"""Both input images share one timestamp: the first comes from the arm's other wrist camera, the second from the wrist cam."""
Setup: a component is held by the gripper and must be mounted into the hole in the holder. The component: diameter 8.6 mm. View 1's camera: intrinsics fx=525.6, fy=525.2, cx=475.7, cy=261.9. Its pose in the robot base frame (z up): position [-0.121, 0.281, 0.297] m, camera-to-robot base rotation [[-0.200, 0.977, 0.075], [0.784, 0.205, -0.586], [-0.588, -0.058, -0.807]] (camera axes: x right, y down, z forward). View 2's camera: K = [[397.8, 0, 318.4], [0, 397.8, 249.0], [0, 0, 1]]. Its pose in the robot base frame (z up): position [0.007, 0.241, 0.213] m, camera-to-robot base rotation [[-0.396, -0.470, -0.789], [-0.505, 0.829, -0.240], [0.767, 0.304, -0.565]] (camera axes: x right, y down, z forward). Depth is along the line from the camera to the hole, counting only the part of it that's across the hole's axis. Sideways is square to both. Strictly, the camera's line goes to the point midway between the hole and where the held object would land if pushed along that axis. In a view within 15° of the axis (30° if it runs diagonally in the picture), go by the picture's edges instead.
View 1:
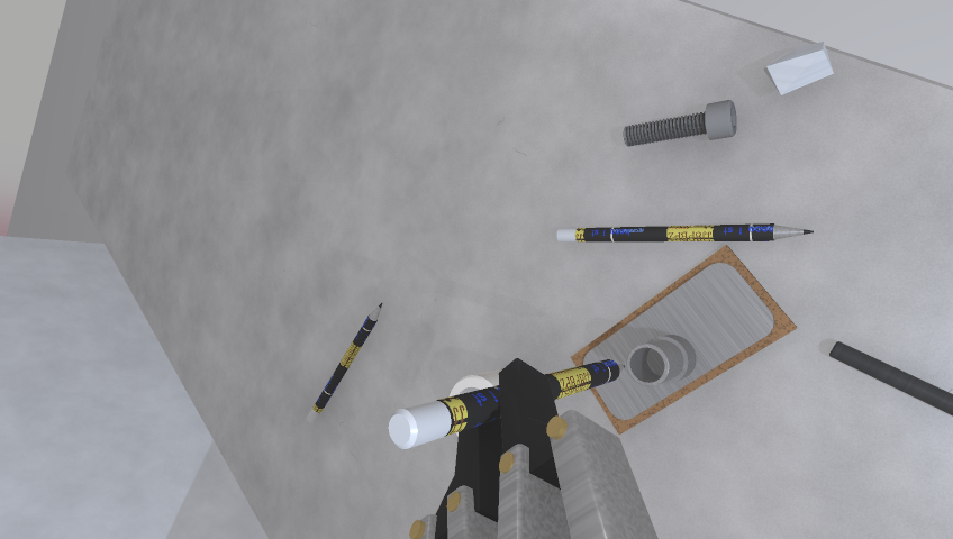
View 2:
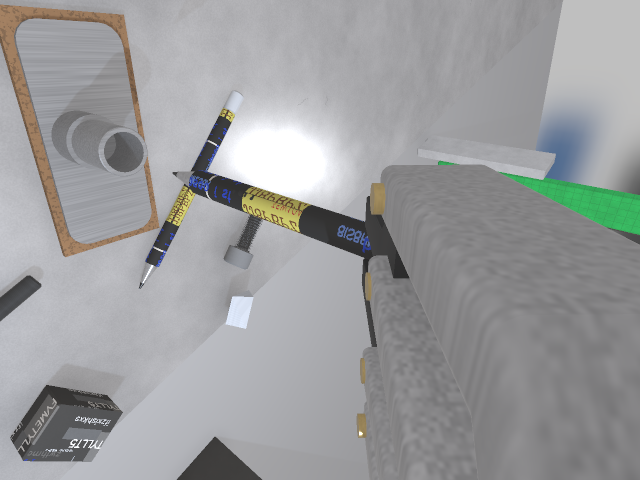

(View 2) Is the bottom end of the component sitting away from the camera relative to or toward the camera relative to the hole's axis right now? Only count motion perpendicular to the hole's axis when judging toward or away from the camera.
away
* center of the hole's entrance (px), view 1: (647, 365)
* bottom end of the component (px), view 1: (624, 366)
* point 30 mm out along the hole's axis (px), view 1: (624, 372)
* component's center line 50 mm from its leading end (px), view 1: (571, 381)
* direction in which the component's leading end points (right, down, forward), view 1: [0.59, 0.06, 0.81]
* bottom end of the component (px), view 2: (173, 173)
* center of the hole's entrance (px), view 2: (124, 152)
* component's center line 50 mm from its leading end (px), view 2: (267, 205)
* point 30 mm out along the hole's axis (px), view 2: (164, 165)
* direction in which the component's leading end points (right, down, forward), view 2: [-0.77, -0.30, 0.57]
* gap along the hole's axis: 32 mm
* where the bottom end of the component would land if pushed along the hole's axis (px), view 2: (129, 157)
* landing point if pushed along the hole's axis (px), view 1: (649, 359)
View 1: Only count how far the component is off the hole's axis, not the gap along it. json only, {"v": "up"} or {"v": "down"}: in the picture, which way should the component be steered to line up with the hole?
{"v": "down"}
